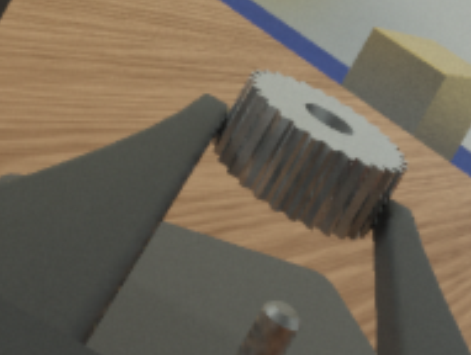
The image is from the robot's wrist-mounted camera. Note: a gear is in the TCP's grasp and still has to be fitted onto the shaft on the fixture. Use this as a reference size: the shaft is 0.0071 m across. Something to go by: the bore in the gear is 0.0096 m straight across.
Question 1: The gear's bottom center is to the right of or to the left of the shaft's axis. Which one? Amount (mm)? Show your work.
Bottom at (291, 183), shaft at (286, 309)
Gap along the axis ≈ 17.8 mm
Pushed straight on, it lands at (239, 274)
Its miss has a component of 58.1 px to the left
Scale that way ≈ 5.97 px/mm
Offset = 58.1 / 5.97 = 9.7 mm
Answer: left, 9.7 mm
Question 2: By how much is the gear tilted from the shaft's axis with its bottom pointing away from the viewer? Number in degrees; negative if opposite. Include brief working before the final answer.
If it were straight, the gear would be seen about 73° from end-on
It's seen about 72° from end-on
Its rear end leans 73 - 72 = 1° toward the viewer, so its bottom points away from the viewer
Answer: 1
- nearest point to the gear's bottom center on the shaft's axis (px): (339, 217)
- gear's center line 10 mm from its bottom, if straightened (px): (320, 133)
